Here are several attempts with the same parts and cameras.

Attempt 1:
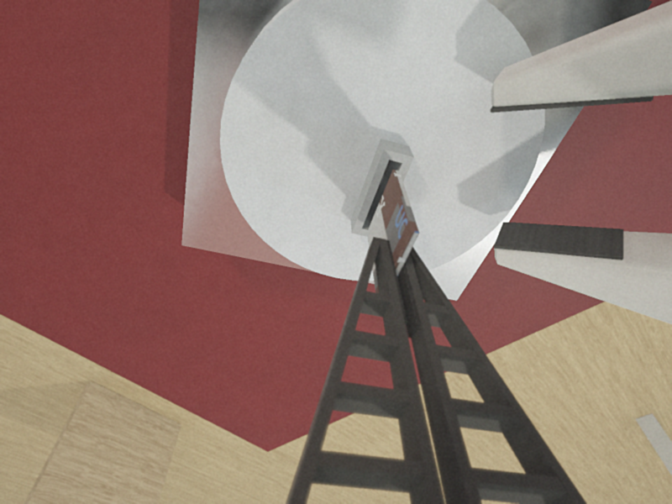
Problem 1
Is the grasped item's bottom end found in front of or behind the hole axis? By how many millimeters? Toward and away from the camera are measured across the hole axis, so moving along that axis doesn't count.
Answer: 0.0 mm
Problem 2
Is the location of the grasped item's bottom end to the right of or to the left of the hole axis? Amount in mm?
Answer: 0.0 mm
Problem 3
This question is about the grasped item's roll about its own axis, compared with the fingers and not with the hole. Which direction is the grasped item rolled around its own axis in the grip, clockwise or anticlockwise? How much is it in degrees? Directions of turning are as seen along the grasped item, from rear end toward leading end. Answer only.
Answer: 0°
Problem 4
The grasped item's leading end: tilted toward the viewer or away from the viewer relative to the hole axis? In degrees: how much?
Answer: 0°

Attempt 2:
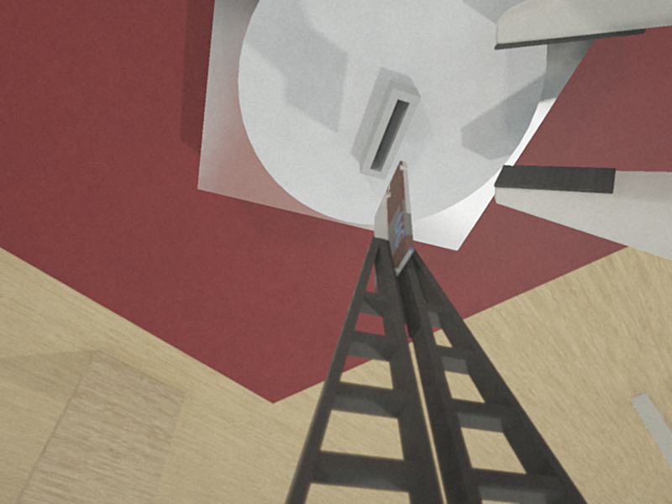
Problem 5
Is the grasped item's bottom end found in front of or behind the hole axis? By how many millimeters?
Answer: Behind, 5.0 mm
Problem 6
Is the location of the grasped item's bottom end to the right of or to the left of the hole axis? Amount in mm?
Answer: Left, 3.5 mm
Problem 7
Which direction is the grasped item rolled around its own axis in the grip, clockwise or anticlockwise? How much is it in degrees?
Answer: Anticlockwise, 3°
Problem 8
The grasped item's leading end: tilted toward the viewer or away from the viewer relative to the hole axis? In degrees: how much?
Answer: Toward, 10°

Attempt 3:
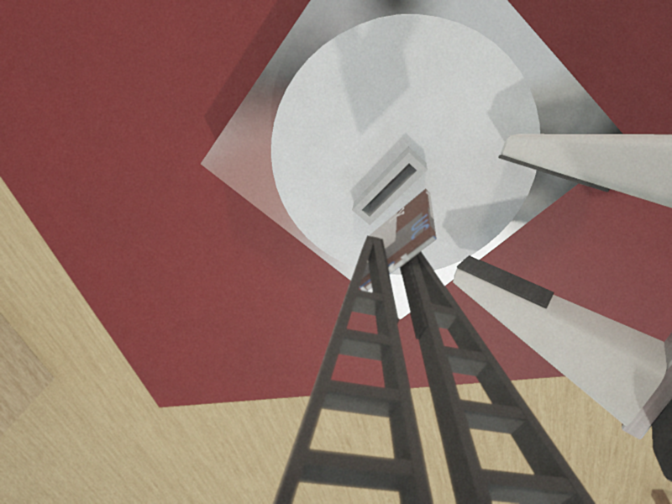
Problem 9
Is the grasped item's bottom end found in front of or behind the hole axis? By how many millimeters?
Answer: In front, 3.5 mm
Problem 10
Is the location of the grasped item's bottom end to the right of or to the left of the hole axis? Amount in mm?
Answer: Right, 3.6 mm
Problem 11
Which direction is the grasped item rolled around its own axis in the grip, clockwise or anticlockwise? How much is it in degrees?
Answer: Clockwise, 28°
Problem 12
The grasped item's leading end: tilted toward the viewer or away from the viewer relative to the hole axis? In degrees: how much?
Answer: Away, 2°

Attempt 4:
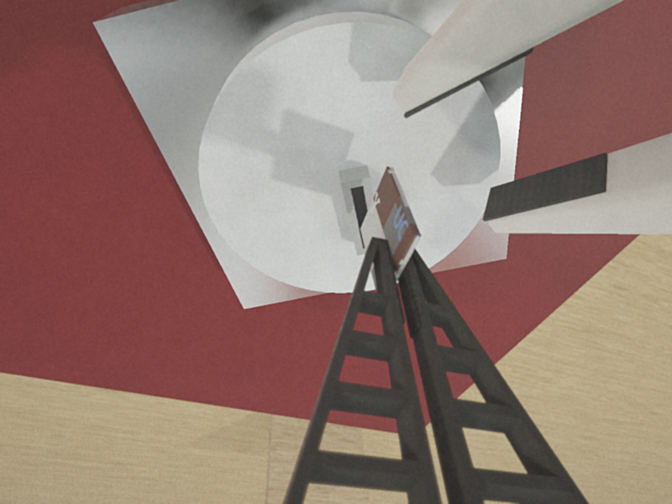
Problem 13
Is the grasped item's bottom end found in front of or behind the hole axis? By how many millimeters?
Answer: In front, 11.4 mm
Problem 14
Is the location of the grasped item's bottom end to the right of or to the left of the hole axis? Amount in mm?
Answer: Right, 5.4 mm
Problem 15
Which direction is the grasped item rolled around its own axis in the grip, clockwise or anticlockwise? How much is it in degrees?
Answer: 0°
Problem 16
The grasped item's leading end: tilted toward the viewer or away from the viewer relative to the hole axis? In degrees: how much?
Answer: Toward, 3°

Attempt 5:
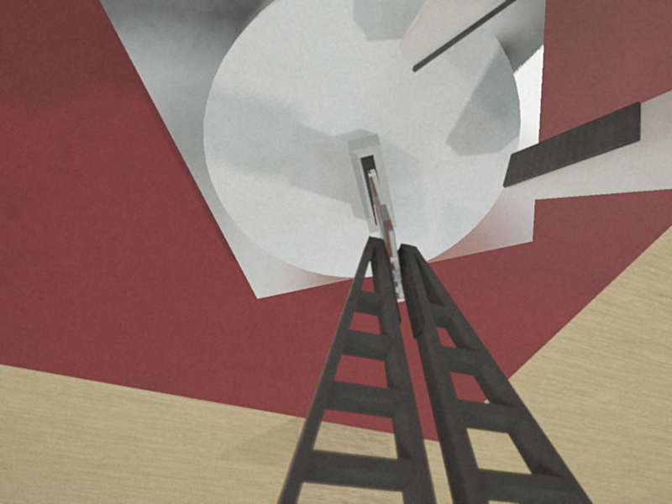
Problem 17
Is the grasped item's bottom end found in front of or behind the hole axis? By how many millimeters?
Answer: Behind, 0.2 mm
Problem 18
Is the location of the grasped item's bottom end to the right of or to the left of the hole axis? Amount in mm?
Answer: 0.0 mm
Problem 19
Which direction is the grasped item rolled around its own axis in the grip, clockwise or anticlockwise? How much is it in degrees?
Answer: Anticlockwise, 28°

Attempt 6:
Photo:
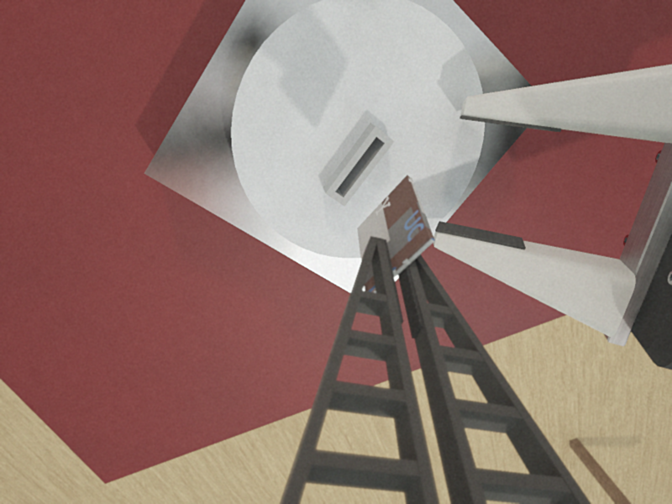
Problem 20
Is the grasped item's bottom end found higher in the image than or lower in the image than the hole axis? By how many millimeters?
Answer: Lower, 2.4 mm
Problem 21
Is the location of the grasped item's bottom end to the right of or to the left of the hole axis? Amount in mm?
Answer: Left, 0.3 mm
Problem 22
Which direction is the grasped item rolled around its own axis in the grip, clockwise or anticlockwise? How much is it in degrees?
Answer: Clockwise, 21°
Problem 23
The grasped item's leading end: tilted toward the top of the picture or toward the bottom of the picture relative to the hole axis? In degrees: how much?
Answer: Up, 12°

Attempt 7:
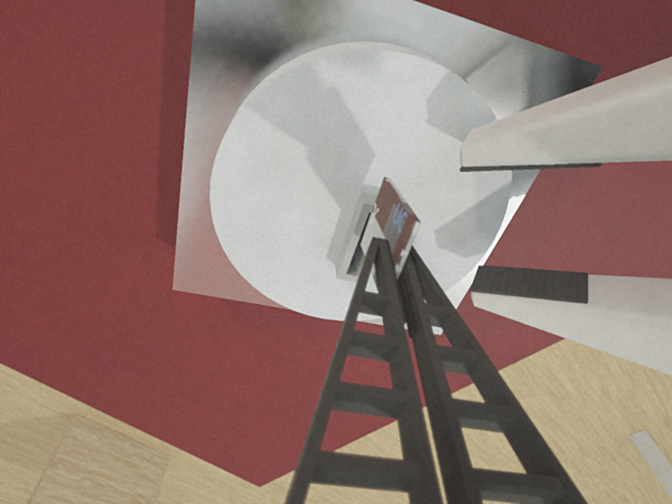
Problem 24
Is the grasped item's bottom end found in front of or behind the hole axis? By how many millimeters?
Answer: In front, 12.7 mm
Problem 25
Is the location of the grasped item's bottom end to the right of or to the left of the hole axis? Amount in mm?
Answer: Right, 6.3 mm
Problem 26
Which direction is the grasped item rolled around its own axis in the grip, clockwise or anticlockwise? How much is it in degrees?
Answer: 0°
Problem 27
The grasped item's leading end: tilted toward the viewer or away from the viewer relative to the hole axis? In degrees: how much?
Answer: Away, 5°

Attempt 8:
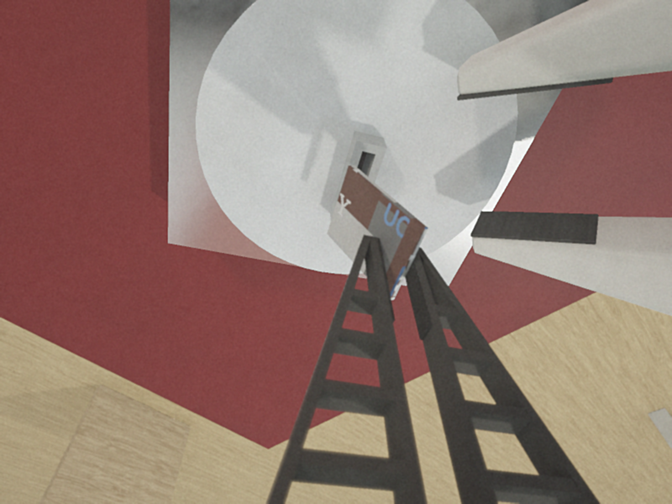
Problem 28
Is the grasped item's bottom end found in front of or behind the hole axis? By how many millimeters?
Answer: In front, 2.2 mm
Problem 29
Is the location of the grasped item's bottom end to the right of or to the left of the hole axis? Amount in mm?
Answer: Left, 5.8 mm
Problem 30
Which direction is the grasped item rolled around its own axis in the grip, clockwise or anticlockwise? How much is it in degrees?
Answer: Anticlockwise, 1°
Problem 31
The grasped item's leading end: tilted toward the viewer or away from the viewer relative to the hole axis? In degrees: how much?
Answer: Toward, 11°
